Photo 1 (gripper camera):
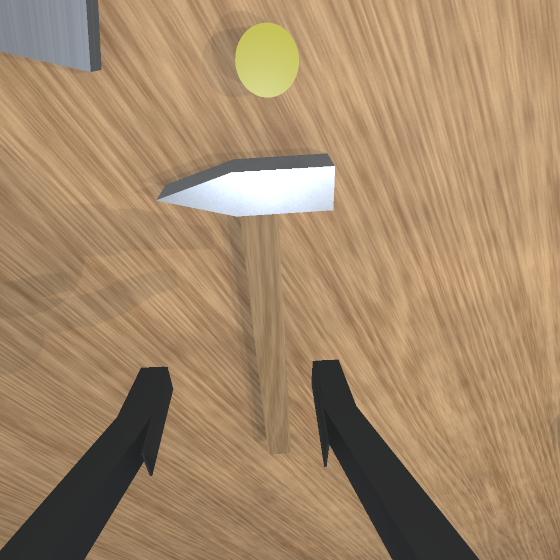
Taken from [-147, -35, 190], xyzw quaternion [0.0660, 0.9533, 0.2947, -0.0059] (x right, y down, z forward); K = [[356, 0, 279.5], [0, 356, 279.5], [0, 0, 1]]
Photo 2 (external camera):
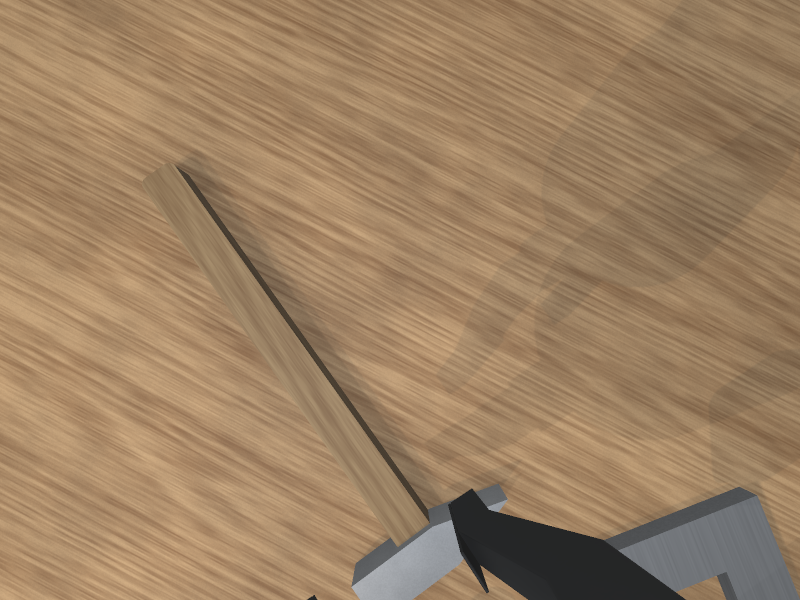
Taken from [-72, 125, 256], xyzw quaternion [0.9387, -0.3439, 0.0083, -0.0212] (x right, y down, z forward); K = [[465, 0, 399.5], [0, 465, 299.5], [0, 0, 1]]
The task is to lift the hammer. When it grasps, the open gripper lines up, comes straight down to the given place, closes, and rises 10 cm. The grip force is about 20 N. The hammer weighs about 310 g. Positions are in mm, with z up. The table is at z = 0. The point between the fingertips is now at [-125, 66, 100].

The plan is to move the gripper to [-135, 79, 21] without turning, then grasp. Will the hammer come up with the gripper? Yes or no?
No

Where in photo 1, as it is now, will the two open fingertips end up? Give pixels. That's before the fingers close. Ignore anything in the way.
[221, 280] and [312, 278]
